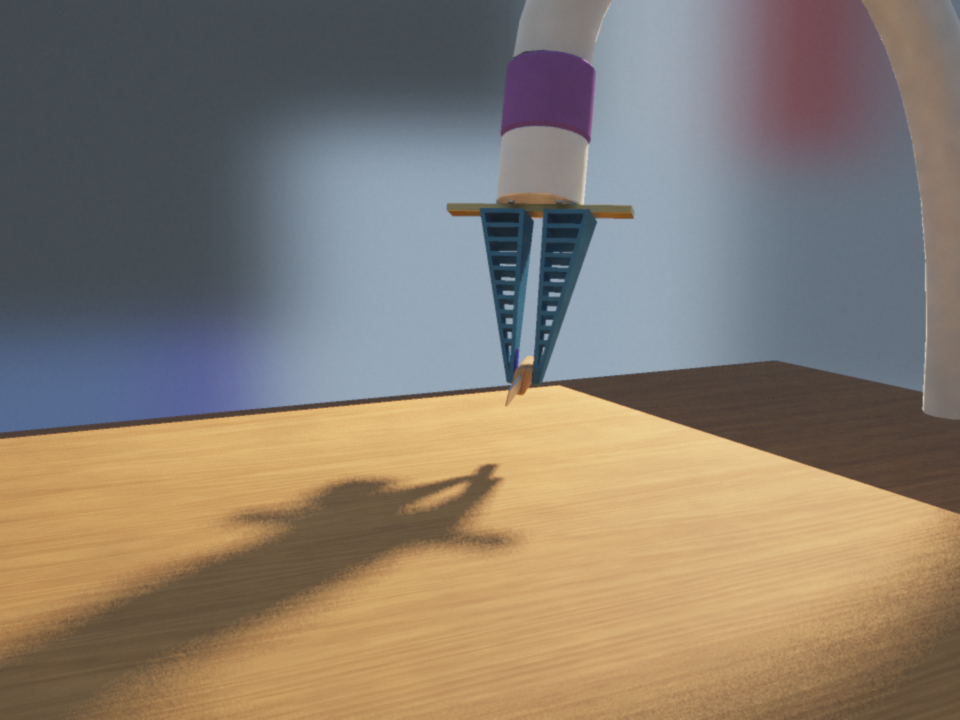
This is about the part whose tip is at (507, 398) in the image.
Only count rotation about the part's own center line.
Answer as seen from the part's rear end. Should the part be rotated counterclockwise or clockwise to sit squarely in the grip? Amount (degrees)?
Clockwise, 12°
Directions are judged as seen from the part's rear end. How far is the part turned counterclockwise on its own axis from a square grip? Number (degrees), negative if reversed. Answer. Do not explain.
+12
